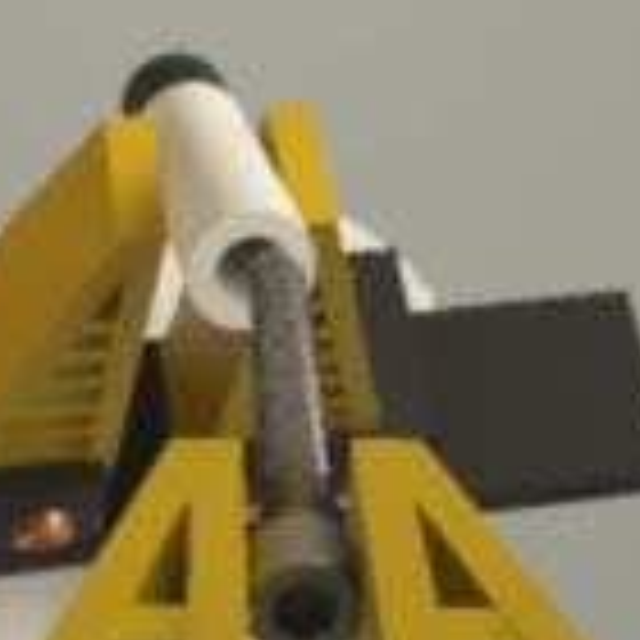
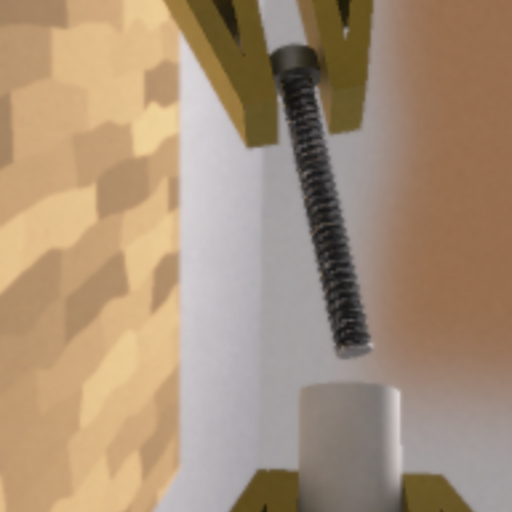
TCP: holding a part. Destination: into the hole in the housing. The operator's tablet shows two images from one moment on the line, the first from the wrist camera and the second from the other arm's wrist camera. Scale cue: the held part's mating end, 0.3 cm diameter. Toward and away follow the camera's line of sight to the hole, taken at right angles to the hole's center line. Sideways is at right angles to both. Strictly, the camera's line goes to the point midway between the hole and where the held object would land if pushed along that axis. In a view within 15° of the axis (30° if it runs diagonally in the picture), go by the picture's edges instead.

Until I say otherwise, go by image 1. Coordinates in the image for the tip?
[276, 271]
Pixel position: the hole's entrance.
[252, 270]
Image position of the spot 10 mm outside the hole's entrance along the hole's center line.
[299, 371]
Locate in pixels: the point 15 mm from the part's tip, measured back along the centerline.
[289, 436]
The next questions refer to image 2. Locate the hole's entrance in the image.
[349, 392]
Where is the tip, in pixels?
[354, 353]
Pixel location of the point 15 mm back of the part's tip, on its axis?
[315, 174]
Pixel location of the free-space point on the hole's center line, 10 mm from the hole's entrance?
[348, 259]
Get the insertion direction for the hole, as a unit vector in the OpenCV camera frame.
[-0.03, 0.91, -0.41]
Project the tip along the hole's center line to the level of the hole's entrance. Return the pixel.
[355, 396]
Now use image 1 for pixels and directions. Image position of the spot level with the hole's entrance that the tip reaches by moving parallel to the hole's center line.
[262, 242]
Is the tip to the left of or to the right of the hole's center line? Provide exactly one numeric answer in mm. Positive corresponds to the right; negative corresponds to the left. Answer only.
1.1
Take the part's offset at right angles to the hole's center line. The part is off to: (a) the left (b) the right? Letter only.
b
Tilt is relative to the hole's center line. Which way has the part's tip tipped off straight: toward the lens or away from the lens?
Away from the lens, by 6.4°.
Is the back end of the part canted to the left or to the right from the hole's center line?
Left
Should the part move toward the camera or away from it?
away
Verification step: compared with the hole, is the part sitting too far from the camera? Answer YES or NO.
NO
